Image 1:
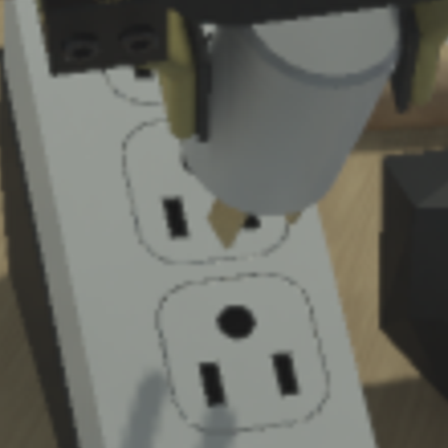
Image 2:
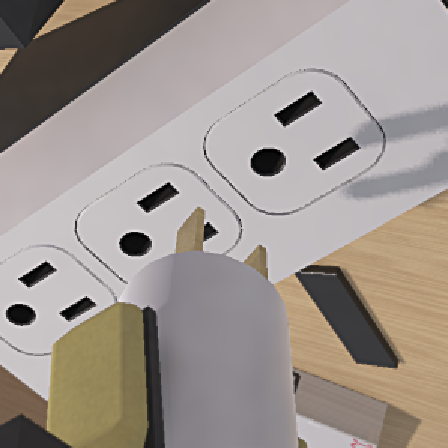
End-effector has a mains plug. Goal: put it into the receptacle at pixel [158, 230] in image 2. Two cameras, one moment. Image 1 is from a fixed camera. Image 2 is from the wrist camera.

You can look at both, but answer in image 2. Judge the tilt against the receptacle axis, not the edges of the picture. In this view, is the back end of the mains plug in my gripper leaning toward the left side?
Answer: Yes
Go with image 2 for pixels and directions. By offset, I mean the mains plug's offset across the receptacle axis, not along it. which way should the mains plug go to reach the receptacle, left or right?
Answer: left
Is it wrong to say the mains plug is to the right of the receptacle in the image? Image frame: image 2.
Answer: No
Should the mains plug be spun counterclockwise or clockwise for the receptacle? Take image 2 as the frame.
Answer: Clockwise
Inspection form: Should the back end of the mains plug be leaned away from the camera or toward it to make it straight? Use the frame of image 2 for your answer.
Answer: The back end should be leaned 6.3° away from the camera.
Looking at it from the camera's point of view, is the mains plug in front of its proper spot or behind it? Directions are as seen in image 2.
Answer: front
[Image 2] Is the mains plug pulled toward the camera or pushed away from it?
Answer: pulled
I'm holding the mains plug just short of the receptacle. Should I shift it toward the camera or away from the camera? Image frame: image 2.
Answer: I should shift it away from the camera.
